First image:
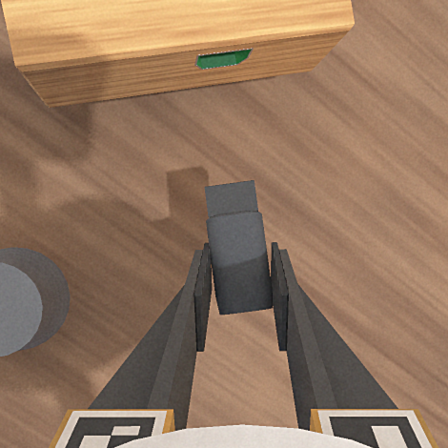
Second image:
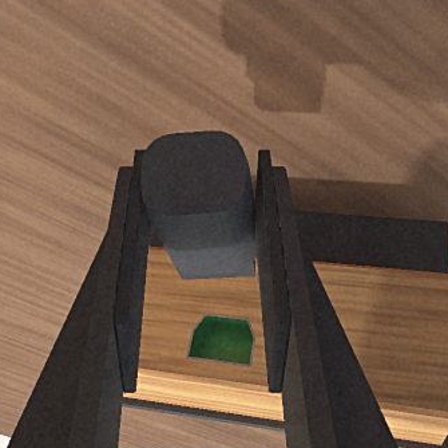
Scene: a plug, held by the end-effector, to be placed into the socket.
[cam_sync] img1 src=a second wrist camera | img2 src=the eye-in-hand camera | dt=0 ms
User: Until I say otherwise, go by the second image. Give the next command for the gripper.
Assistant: Swing the plug's tail end 8.8° away from the camera, pivoting on its tip. Twist it 10.5° clockwise, as seen from its tail end. Move the plug 7 mm left and 3 mm toward the camera. Then guide it straight in.
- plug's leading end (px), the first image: [229, 187]
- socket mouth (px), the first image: [222, 59]
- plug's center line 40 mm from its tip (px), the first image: [245, 304]
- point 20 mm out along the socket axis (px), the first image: [234, 121]
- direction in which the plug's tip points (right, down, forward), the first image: [-0.13, -0.99, 0.07]
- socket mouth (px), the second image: [222, 338]
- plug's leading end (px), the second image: [218, 253]
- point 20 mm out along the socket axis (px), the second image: [210, 311]
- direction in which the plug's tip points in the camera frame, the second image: [0.12, 0.39, 0.91]
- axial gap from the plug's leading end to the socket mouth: 40 mm
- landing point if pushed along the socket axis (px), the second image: [241, 318]
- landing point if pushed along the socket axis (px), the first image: [207, 68]
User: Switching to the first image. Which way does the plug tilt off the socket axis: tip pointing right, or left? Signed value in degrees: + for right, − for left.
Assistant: +3.1
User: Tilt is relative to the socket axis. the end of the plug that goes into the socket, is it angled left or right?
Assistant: right
